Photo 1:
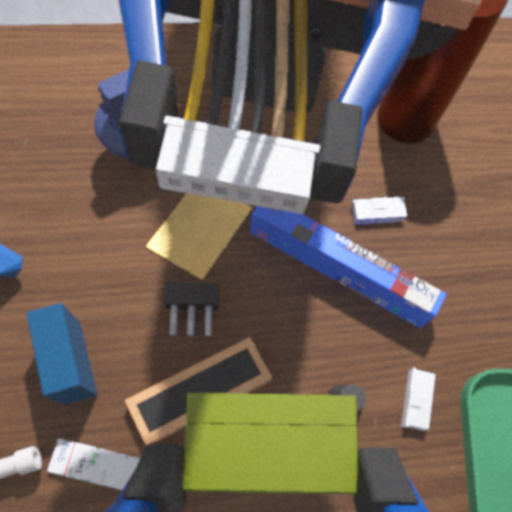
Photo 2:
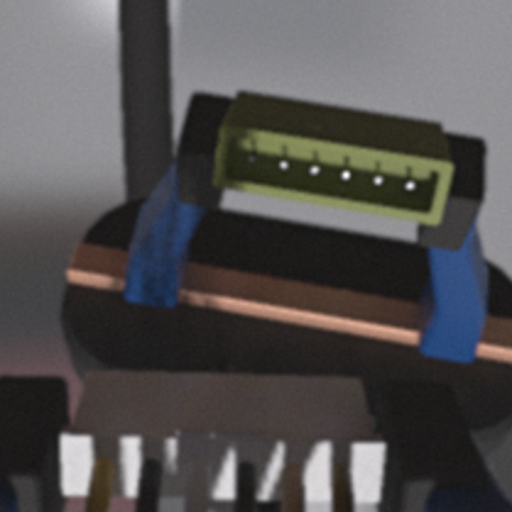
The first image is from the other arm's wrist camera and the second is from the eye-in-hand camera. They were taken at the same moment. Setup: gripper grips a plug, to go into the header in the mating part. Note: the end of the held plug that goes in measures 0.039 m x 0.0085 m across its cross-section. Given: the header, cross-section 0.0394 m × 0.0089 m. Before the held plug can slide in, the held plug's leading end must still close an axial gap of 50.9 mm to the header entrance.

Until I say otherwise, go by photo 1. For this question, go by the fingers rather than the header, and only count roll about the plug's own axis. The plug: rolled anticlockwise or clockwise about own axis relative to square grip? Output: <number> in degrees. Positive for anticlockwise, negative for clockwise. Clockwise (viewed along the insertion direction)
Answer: -1
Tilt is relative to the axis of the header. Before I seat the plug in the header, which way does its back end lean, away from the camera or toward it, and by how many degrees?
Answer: Away from the camera, by 3 degrees.
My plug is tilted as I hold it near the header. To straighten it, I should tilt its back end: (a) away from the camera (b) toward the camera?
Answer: b
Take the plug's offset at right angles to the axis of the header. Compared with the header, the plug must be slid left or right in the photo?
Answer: Right
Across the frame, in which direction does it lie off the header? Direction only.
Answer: left
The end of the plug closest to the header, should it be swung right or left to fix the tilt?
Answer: It should be swung right.
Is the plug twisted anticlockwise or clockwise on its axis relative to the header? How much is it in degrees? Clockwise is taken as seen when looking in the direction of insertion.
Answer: anticlockwise, 6°
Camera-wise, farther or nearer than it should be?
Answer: Nearer
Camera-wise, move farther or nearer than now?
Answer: Farther
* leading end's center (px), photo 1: (232, 193)
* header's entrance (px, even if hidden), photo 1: (271, 396)
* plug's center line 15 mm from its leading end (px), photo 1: (241, 144)
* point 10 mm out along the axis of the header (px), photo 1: (272, 360)
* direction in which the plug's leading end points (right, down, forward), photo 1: [-0.14, 0.95, -0.28]
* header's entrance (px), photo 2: (330, 175)
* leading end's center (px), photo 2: (223, 398)
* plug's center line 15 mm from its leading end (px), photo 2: (222, 465)
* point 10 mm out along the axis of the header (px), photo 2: (328, 196)
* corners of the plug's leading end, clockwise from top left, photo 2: (86, 369), (361, 376), (357, 427), (87, 419)
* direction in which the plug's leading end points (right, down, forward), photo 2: [0.00, -0.34, 0.94]
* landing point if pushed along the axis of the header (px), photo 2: (260, 242)
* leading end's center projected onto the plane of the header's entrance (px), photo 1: (225, 389)
